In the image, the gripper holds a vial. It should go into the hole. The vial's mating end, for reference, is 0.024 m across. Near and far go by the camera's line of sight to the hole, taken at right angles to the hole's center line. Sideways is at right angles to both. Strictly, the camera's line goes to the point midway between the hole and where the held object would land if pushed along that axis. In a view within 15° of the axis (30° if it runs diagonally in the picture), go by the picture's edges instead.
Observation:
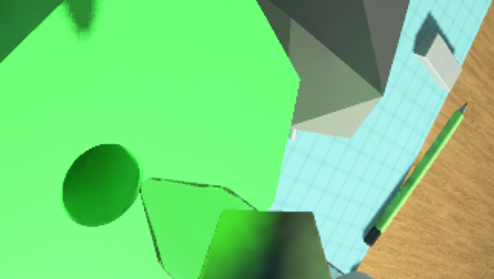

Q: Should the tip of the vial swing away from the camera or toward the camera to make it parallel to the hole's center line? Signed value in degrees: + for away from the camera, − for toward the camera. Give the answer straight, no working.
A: 2

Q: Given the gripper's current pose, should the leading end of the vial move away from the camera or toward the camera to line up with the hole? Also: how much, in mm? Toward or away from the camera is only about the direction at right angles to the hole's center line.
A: Away, 9 mm

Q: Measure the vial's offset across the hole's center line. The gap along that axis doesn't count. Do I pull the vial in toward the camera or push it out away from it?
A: Push it out away from the camera, 9 mm.
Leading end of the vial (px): (149, 187)
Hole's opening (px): (103, 185)
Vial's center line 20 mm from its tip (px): (196, 228)
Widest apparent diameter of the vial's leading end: 24 px
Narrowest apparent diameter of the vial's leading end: 17 px
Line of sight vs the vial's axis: 45°
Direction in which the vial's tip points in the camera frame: [-0.65, -0.39, 0.65]
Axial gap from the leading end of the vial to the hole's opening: 26 mm
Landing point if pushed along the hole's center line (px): (101, 147)
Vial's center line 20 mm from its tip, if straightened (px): (196, 225)
